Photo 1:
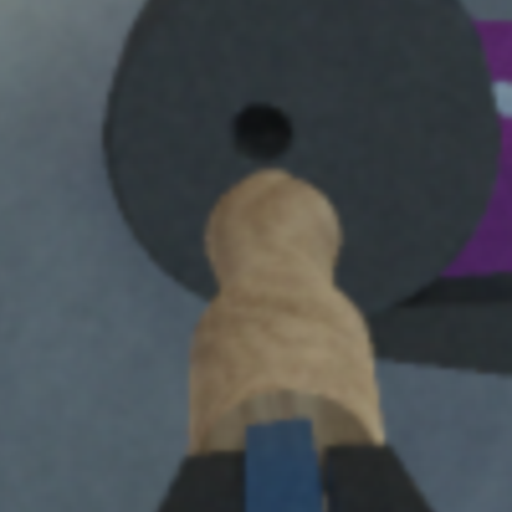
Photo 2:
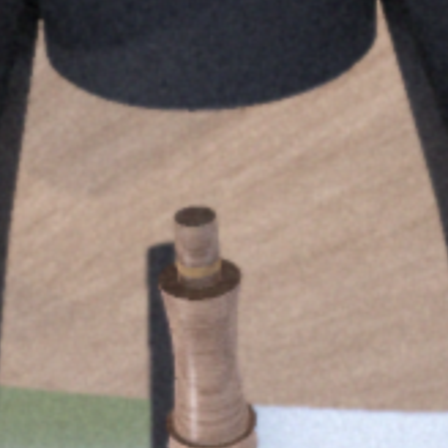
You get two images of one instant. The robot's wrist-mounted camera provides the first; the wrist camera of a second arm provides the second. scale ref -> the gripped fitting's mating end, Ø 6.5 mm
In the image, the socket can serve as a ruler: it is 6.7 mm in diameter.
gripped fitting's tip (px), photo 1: (270, 200)
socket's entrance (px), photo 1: (260, 133)
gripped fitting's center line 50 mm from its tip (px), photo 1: (284, 419)
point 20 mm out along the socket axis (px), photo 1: (254, 194)
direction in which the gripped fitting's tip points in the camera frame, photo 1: [0.01, -0.53, 0.85]
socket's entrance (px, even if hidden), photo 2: (195, 29)
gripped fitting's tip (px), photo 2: (194, 216)
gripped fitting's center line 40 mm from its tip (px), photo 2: (212, 430)
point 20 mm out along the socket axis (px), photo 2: (204, 158)
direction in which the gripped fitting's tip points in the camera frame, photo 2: [-0.08, -0.93, -0.35]
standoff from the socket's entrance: 28.2 mm
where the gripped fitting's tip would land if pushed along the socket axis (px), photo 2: (180, 36)
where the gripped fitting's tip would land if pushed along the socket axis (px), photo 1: (277, 114)

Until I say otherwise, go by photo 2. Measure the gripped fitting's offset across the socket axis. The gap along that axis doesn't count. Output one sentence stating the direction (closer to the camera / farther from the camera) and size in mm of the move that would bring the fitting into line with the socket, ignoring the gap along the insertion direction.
Move it 2.2 mm farther from the camera.

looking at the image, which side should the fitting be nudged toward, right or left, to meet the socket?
right

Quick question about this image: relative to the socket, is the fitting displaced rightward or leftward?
It's displaced leftward.

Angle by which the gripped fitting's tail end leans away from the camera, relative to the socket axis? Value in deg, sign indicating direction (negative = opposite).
-3

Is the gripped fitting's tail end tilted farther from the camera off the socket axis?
no

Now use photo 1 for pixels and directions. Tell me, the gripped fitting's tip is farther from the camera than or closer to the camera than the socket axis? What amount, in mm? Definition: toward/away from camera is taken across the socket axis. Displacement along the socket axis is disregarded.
closer, 2.4 mm

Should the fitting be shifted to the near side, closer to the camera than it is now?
No
